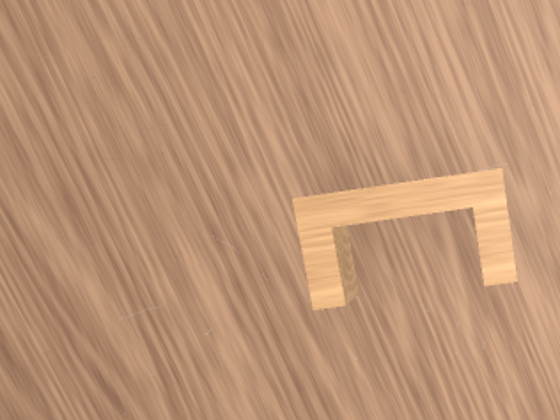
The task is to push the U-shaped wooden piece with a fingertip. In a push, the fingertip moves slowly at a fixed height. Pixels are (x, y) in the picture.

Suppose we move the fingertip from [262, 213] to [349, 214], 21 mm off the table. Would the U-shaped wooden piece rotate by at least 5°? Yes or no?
No
